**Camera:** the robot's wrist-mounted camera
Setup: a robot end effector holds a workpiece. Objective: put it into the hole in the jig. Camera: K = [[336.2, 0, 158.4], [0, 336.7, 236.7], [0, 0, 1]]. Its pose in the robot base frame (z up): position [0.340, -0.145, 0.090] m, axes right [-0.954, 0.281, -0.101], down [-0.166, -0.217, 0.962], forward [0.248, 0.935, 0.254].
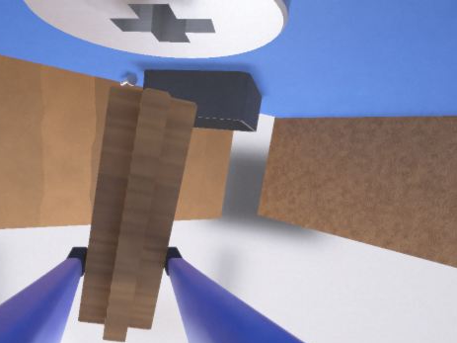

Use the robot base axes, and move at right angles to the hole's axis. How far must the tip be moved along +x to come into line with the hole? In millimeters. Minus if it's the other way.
-1.1
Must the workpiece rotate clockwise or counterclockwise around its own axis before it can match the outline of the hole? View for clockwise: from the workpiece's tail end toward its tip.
Counterclockwise
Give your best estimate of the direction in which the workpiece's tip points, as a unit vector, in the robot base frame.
[-0.09, 0.00, -1.00]
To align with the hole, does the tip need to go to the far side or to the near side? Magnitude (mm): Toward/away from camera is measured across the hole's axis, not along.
Near side, 0.3 mm
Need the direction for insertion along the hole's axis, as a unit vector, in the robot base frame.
[0.00, 0.00, -1.00]
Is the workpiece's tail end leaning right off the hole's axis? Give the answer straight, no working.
No
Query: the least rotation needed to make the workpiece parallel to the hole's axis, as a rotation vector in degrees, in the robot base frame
[0, -5, 0]
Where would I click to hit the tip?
(154, 94)
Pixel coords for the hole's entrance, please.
(163, 25)
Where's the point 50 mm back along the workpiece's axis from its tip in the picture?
(133, 215)
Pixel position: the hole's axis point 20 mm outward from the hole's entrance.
(157, 82)
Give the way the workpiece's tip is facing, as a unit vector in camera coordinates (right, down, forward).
[0.19, -0.94, -0.27]
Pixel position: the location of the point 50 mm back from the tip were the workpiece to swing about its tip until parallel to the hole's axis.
(142, 217)
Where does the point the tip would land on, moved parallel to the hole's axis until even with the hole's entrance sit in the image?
(160, 25)
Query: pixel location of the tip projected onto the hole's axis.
(156, 95)
